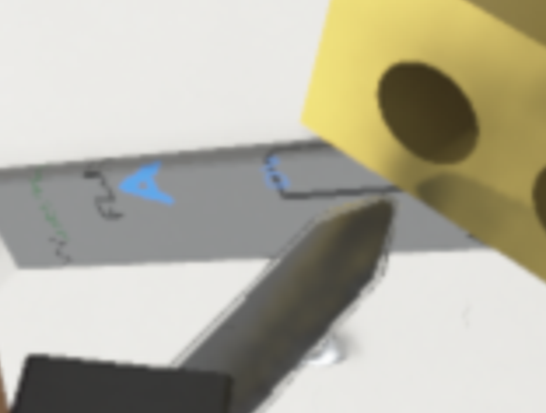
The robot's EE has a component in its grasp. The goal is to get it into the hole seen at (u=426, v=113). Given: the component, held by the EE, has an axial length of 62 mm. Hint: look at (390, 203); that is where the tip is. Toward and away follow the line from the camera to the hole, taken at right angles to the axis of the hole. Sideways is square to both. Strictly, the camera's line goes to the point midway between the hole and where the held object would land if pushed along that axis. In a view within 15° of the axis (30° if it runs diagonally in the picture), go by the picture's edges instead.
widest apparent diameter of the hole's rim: 120 px
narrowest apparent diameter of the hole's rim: 82 px
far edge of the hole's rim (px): (399, 142)
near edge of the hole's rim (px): (455, 82)
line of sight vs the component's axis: 49°
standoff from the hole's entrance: 3 mm
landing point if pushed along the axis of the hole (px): (408, 184)
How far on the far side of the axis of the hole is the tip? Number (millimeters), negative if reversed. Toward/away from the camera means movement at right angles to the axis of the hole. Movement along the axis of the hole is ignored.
9
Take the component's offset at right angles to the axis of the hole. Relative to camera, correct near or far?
Near
